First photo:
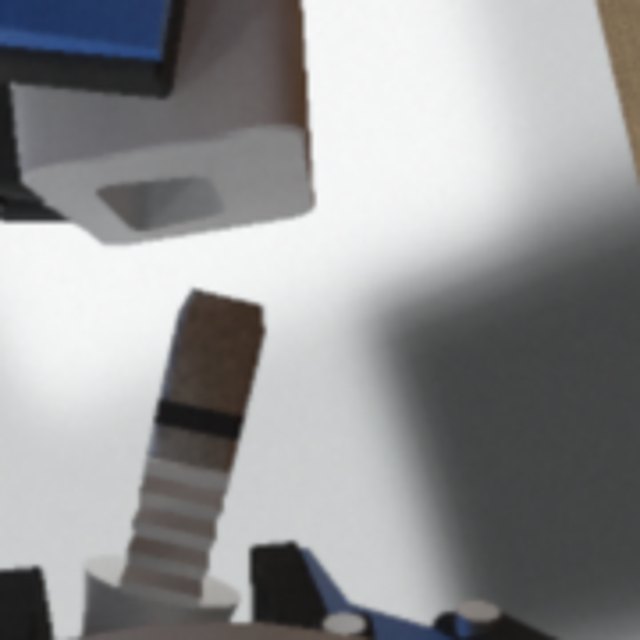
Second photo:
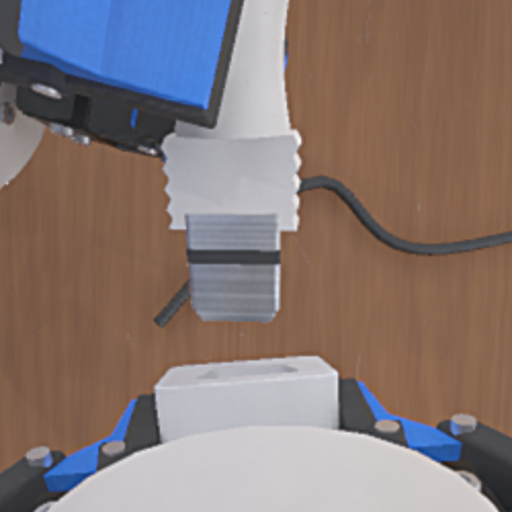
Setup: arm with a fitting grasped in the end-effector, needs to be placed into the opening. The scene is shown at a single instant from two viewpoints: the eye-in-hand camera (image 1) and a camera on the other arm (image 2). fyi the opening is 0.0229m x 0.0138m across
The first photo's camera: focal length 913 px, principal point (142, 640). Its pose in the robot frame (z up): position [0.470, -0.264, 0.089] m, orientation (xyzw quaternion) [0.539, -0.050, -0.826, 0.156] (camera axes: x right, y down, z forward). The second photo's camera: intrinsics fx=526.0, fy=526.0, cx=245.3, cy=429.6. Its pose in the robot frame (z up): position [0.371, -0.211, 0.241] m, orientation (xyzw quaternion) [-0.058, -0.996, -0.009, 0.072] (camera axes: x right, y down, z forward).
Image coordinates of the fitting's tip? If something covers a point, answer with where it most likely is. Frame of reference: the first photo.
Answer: (227, 299)
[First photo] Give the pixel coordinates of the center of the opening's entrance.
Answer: (165, 204)
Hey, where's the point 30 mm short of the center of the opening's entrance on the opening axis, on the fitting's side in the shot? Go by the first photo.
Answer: (186, 442)
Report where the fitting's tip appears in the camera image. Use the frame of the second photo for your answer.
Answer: (238, 313)
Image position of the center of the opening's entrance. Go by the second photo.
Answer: (247, 371)
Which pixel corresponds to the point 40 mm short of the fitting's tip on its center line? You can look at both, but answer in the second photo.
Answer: (232, 118)
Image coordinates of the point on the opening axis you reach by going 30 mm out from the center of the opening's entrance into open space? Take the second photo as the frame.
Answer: (237, 233)
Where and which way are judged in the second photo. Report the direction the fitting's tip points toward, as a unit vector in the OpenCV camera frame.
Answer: [0.02, 0.83, 0.56]
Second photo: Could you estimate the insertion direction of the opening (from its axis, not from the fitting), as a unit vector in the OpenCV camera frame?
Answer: [0.08, 0.96, 0.26]
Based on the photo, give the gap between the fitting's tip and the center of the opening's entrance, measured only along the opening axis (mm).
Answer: 12.8 mm
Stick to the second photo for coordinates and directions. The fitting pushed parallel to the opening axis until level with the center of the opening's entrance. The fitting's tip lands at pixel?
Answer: (242, 367)
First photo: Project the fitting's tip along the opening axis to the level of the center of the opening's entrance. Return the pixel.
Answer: (218, 192)
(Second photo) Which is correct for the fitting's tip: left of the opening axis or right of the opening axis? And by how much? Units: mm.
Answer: Left, 1.2 mm
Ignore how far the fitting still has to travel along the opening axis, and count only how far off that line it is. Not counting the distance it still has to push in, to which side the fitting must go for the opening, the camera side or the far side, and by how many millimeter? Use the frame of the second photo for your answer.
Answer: To the camera side, 7.0 mm.
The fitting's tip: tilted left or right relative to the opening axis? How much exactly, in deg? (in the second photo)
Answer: Left, 2.8°
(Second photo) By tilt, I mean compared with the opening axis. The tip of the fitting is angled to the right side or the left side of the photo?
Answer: It is angled to the left side.
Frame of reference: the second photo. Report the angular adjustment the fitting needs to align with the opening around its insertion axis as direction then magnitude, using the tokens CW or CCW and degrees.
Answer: CCW 9.1
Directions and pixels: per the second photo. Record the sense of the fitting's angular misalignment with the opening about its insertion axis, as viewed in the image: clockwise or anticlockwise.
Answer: clockwise
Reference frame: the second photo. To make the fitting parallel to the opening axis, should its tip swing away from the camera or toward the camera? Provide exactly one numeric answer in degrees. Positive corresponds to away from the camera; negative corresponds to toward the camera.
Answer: -18.9
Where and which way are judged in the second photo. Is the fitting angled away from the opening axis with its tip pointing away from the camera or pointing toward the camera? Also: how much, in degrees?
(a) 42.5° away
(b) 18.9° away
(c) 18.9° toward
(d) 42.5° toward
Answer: b
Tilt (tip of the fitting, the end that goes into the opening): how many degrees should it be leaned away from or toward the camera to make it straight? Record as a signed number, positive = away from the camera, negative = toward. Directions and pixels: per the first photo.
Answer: 5.8°
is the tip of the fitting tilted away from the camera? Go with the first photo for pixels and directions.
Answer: no
